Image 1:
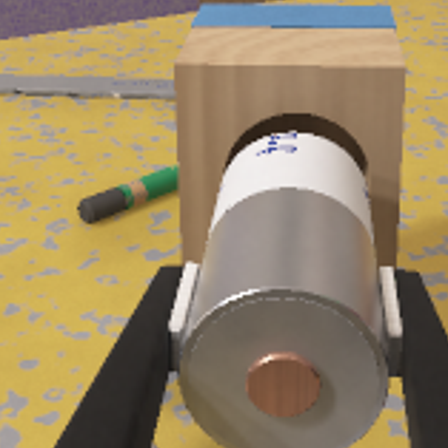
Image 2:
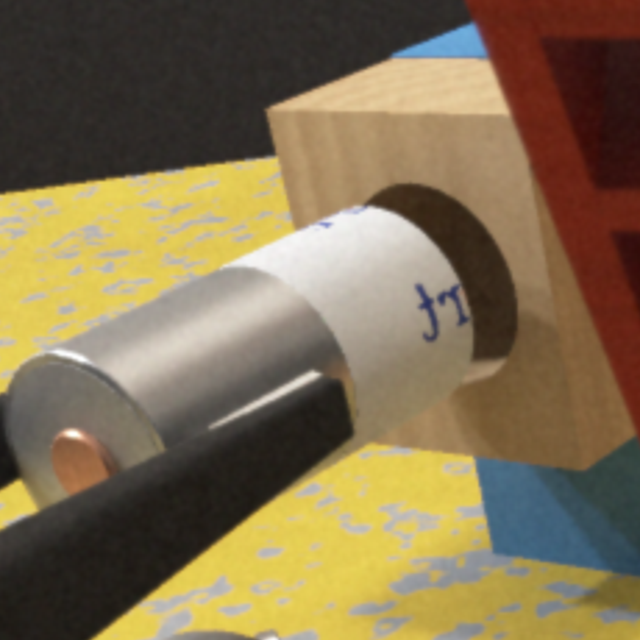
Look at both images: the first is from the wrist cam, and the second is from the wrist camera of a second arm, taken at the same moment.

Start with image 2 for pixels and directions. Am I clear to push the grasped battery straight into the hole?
Yes. It's lined up and straight, so guide it straight in.
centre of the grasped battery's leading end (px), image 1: [293, 200]
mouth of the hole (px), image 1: [296, 181]
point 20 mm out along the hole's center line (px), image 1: [293, 233]
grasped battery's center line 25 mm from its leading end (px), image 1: [289, 274]
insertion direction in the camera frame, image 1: [0.04, -0.32, 0.95]
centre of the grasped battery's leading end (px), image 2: [390, 307]
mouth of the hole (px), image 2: [432, 286]
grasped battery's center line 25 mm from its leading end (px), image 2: [251, 381]
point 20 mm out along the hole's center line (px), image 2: [327, 341]
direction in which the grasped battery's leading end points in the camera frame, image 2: [0.51, -0.44, 0.74]
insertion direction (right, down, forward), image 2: [0.51, -0.44, 0.74]
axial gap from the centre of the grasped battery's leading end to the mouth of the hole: 7.8 mm
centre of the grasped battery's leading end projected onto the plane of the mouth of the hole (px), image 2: [430, 286]
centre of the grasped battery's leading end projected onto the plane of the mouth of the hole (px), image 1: [295, 181]
